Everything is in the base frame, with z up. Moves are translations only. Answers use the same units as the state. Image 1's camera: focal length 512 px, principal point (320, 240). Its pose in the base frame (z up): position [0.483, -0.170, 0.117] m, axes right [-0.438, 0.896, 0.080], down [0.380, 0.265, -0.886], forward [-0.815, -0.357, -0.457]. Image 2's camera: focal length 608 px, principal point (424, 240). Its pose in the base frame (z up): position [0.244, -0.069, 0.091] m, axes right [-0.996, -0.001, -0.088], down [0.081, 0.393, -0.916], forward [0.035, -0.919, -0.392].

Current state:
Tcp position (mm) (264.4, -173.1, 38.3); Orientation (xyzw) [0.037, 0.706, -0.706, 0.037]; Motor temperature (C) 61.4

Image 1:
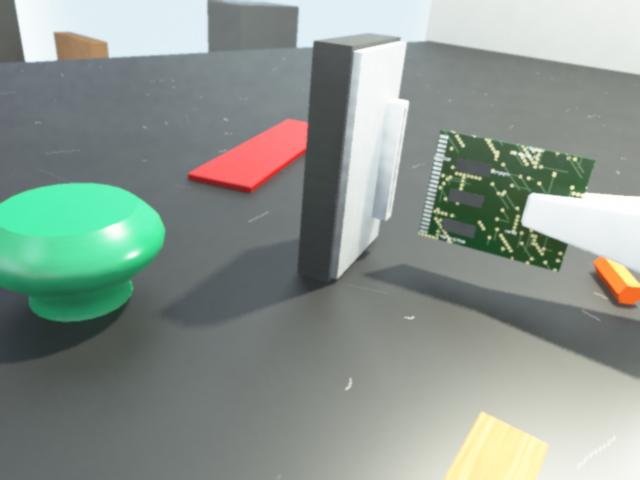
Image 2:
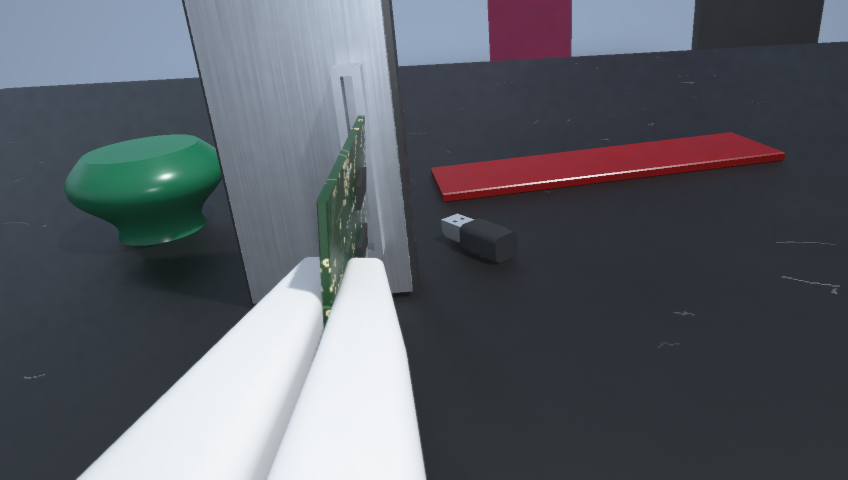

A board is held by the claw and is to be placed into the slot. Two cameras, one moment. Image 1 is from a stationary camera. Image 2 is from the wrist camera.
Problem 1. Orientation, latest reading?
[0.037, 0.706, -0.706, 0.037]
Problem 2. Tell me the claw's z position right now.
38.3
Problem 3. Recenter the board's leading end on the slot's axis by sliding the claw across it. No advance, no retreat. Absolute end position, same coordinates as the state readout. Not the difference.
(266.5, -173.1, 44.8)
